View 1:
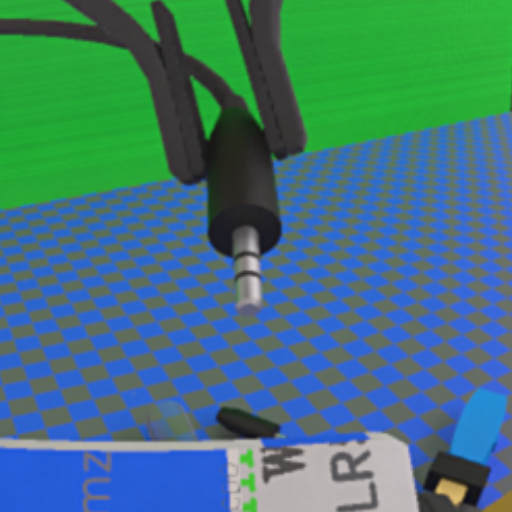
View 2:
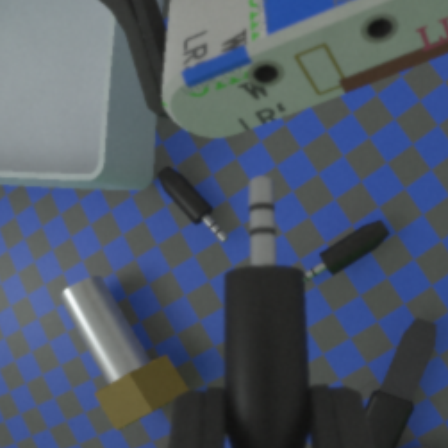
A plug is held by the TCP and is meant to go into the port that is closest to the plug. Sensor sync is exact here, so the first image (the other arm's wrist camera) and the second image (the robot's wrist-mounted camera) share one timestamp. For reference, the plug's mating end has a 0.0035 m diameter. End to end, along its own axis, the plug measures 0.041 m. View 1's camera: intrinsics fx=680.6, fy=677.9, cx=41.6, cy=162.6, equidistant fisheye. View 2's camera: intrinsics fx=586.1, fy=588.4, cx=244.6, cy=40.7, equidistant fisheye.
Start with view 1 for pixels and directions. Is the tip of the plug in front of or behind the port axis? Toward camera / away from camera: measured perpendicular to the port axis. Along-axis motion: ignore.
Behind

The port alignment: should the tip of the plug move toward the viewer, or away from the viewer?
Toward

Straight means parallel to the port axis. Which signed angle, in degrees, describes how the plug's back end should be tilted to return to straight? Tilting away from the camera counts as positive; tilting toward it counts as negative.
-11°

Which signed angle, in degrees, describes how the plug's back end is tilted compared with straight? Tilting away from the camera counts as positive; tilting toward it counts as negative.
+11°

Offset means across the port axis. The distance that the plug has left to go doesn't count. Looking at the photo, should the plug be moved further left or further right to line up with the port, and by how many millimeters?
Further left, 2.3 mm

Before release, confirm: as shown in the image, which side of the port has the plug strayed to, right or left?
Right

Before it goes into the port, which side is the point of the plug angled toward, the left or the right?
It's angled toward the left.

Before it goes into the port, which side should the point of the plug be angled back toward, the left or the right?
It should be angled back toward the right.
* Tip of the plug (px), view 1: (249, 310)
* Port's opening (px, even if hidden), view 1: (244, 453)
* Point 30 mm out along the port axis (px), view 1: (221, 234)
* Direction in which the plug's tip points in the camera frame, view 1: [-0.18, 0.61, -0.78]
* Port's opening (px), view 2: (265, 73)
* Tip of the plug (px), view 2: (261, 179)
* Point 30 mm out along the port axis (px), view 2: (281, 239)
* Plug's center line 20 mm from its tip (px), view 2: (265, 319)
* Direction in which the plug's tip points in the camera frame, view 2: [-0.01, -0.79, 0.61]
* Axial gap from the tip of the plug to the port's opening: 0.0190 m
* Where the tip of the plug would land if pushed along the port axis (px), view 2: (254, 83)
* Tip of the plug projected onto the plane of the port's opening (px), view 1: (265, 455)

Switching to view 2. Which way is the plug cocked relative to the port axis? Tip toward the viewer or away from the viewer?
Toward
